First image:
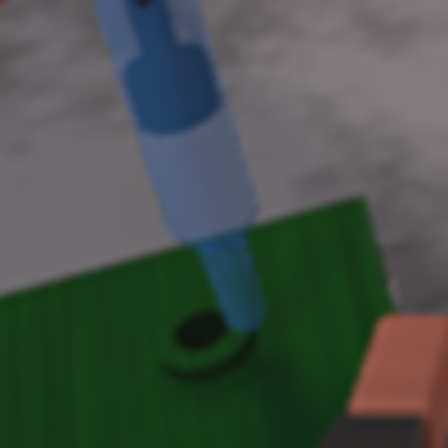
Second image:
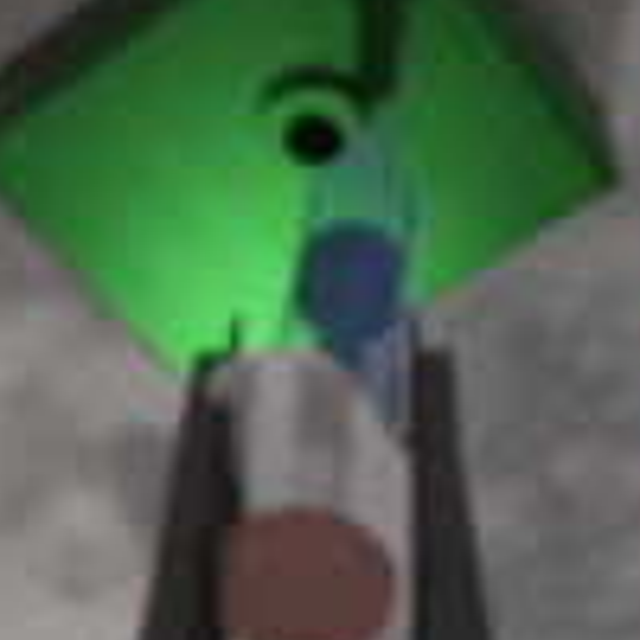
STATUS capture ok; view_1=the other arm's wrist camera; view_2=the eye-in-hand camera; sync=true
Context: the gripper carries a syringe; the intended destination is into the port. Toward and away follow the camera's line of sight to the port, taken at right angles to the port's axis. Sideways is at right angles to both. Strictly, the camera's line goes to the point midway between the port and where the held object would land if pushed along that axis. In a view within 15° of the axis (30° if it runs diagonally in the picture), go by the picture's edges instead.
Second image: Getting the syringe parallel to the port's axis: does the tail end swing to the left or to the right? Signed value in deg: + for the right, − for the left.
4
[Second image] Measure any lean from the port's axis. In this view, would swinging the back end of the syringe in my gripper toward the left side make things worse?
Yes
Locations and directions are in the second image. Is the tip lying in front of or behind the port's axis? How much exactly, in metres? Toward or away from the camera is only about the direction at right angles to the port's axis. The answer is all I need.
in front, 0.0019 m
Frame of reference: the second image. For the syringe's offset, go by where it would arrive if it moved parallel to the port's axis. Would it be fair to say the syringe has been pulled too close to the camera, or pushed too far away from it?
pulled
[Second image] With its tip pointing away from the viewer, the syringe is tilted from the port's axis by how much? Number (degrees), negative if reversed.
5
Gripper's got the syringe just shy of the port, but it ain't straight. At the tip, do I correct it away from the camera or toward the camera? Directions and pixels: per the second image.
Toward
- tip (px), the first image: (247, 318)
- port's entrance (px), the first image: (201, 330)
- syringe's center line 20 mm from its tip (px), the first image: (201, 179)
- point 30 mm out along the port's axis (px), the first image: (126, 137)
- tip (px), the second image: (372, 137)
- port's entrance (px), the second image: (313, 140)
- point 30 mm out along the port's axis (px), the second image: (302, 300)
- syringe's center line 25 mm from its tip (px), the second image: (355, 247)
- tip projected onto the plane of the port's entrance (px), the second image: (372, 127)
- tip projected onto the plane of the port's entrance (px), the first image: (251, 331)
